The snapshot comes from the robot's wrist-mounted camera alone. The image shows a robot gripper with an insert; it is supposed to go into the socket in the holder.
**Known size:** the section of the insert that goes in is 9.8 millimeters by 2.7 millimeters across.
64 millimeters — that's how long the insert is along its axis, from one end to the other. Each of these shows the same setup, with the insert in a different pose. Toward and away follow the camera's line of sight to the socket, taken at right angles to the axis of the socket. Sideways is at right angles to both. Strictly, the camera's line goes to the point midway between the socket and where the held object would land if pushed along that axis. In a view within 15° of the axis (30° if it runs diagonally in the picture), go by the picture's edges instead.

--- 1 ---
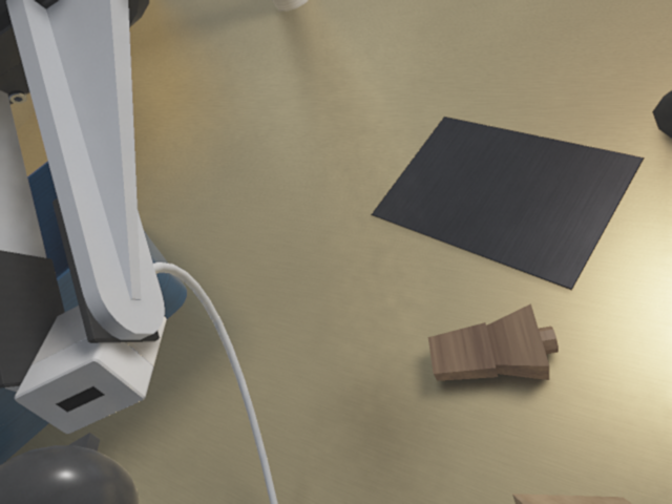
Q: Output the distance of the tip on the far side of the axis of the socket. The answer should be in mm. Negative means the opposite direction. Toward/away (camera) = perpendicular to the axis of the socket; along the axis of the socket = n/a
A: 0

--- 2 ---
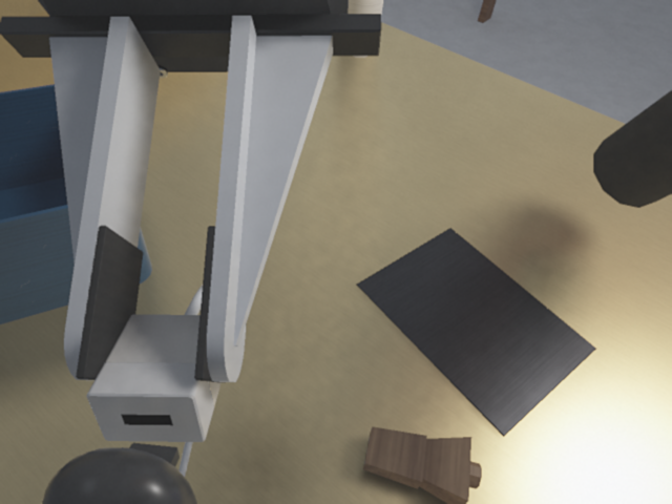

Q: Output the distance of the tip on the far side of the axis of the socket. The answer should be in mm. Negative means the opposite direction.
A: -2

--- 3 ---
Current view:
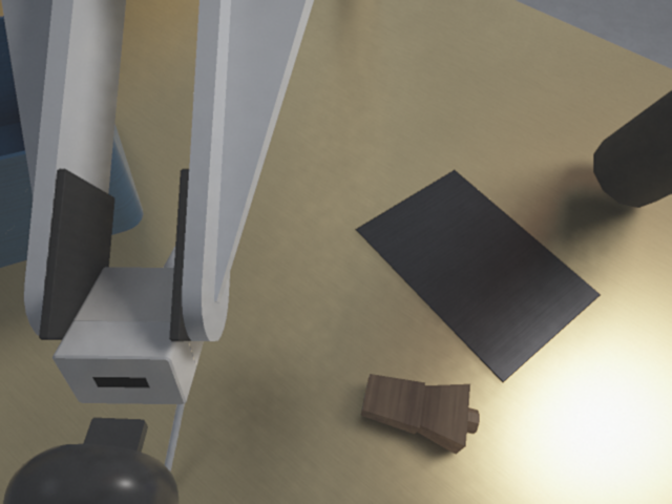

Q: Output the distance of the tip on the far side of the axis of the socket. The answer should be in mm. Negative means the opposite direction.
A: 0
